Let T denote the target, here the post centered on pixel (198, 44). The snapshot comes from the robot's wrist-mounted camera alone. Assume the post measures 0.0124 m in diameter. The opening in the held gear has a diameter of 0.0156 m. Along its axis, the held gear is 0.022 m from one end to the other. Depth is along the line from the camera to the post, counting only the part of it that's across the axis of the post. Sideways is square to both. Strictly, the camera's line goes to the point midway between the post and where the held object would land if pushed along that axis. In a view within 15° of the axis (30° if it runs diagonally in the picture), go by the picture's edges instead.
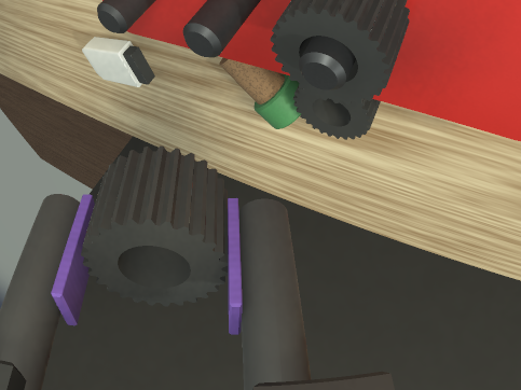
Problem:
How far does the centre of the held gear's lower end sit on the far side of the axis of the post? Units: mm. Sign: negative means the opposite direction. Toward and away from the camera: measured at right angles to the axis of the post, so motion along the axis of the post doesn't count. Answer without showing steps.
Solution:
+8
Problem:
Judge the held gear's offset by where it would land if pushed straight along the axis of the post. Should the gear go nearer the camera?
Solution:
Yes
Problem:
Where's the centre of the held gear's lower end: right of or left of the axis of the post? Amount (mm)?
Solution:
right, 16 mm
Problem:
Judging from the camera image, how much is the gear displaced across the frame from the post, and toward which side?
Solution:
16 mm toward the right
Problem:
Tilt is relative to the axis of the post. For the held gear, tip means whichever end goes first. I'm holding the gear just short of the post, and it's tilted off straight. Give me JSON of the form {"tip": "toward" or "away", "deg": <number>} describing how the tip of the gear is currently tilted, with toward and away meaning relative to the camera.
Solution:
{"tip": "away", "deg": 34}
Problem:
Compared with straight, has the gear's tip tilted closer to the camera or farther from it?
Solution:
Farther from the camera.
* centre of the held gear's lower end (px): (164, 195)
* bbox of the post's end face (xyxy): [184, 31, 213, 57]
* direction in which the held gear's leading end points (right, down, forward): [-0.01, -0.50, 0.87]
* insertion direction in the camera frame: [0.48, -0.70, 0.53]
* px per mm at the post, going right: 3.7
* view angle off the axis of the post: 56°
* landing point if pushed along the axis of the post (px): (235, 90)
